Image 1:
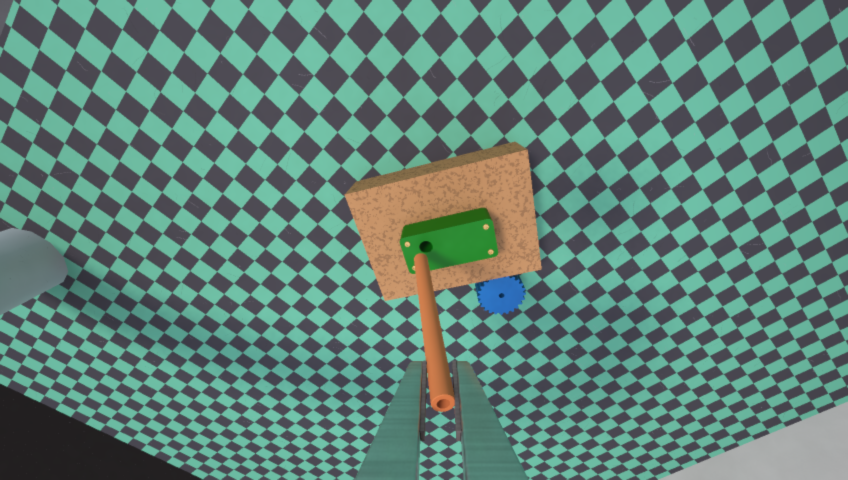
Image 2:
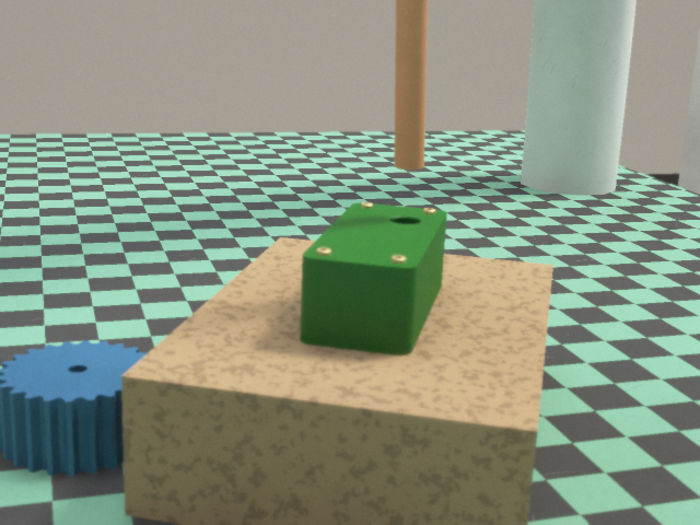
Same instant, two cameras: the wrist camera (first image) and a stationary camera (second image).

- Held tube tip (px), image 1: x=420, y=259
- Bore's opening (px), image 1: x=425, y=247
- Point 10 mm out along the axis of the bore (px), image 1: x=425, y=253
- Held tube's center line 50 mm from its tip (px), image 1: x=427, y=301
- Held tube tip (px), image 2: x=409, y=165
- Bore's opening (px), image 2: x=405, y=220
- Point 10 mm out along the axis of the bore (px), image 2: x=407, y=189
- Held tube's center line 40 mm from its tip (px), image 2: x=411, y=36
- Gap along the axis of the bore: 17 mm
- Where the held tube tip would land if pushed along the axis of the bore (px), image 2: x=406, y=217
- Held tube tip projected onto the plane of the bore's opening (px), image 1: x=421, y=248
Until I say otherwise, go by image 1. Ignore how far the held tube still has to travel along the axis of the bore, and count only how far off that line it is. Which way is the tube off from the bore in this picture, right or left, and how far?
Left, 3 mm
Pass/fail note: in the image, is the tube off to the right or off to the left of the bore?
Off to the left
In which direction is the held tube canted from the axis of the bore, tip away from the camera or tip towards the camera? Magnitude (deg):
Away, 1°
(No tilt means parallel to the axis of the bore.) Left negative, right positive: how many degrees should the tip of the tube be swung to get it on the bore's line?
7°
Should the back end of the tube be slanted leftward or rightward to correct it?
It should be slanted leftward.
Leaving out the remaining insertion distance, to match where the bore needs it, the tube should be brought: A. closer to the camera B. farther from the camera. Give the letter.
A
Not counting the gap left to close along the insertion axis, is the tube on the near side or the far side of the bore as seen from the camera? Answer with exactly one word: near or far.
far
